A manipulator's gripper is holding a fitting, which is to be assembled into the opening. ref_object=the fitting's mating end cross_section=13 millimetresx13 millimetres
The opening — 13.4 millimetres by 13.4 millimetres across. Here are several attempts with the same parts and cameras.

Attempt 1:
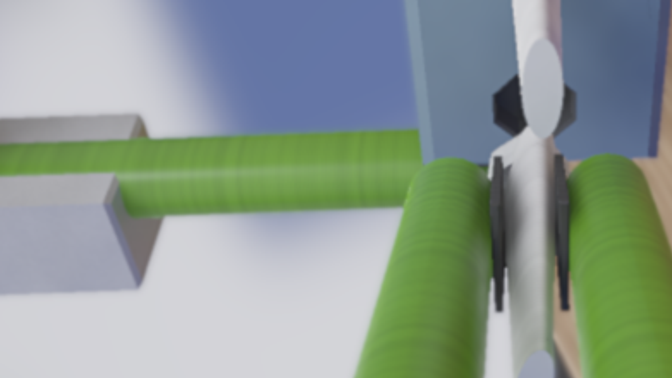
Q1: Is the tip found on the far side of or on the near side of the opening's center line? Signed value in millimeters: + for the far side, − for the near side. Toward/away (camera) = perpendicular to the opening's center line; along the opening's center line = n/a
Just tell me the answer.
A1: +2.5
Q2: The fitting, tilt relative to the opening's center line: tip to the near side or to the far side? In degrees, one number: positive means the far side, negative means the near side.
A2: +5
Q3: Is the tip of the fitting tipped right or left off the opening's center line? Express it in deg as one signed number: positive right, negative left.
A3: +1

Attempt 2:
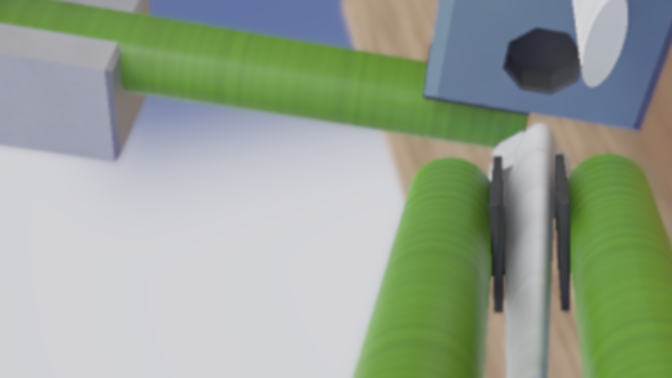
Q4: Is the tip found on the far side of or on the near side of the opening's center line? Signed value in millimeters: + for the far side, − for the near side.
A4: -0.3
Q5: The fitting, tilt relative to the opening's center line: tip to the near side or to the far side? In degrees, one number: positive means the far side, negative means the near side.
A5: 0
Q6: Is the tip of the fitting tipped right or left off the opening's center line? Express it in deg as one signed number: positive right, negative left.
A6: 0

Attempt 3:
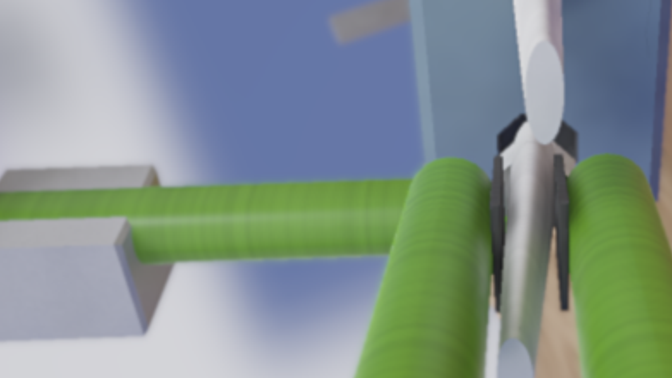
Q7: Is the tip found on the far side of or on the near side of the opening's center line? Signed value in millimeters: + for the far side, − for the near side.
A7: -4.0
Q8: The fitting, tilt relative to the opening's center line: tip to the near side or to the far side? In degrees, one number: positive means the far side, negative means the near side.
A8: 0
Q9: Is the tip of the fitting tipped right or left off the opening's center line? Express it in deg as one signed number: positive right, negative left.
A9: +5
